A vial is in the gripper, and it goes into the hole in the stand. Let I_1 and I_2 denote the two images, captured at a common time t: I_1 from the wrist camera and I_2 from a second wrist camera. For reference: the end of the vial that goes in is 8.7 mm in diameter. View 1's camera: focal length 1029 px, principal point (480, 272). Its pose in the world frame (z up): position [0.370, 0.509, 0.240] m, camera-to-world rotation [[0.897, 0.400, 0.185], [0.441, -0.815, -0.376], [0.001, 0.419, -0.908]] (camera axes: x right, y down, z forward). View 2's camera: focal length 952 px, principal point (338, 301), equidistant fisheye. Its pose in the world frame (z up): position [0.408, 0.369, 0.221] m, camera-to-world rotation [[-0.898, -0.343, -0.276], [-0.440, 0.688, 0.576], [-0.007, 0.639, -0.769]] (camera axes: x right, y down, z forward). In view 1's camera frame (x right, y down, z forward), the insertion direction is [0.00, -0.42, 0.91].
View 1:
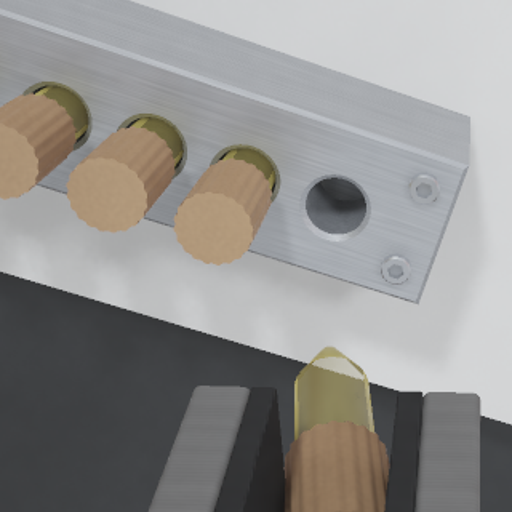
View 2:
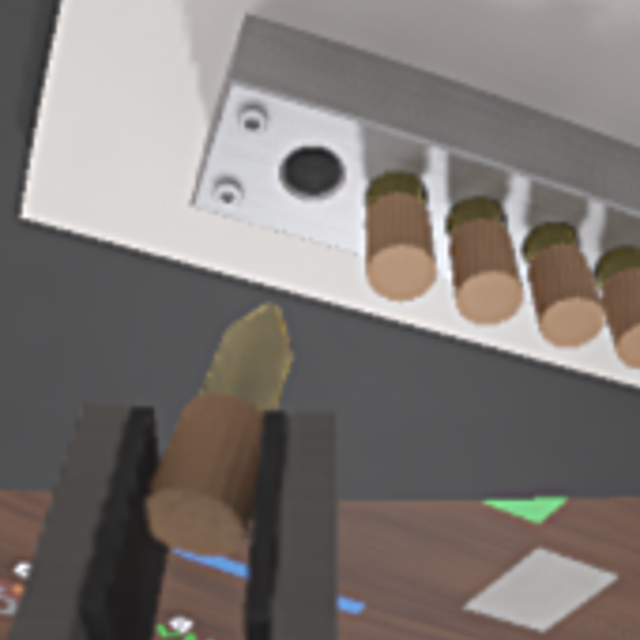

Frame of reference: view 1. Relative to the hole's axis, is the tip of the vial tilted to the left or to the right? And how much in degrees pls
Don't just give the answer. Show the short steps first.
Tip at (329, 353)
20 mm back along its center line: (335, 451)
If it were straight, that would be at (304, 445)
The difference has a component of 31.5 px to the right
At about 9.37 px/mm, that's 31.5 / 9.37 = 3.4 mm
Its back end leans asin(3.4 / 20) = 10° that way, so its tip points to the left
Answer: 10° left
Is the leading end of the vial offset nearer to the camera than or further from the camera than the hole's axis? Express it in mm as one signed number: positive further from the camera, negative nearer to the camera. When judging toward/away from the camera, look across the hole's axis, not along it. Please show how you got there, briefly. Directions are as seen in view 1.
View 1: tip at (329, 353), hole at (335, 208)
View 2: tip at (271, 309), hole at (312, 173)
Let g be the gap along the axis, d the offset away from view 1's camera, and s the offset to the right in view 1
s ≈ 5.1 mm
In view 1 it looks 17.3 mm out along the axis: 0.38 g + 0.92 d - 0.04 s = 17.3
In view 2 it looks 17.7 mm out along the axis: 0.53 g - 0.82 d - 0.22 s = 17.7
Solving: g = 39.6 mm, d = 2.7 mm
Answer: +2.7
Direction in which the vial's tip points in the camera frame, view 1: [-0.16, -0.46, 0.88]
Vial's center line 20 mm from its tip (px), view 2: (232, 416)
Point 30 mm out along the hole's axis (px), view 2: (306, 288)
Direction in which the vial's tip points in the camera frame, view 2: [0.17, -0.59, 0.79]
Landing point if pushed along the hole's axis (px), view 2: (287, 152)
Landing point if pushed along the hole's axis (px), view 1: (362, 232)
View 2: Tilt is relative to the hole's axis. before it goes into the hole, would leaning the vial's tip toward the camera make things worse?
no
